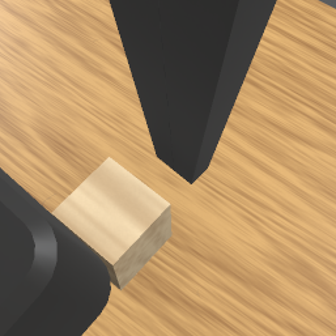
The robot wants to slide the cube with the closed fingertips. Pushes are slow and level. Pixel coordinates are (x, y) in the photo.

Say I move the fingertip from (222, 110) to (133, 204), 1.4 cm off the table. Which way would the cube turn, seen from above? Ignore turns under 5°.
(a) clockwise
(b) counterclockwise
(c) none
c
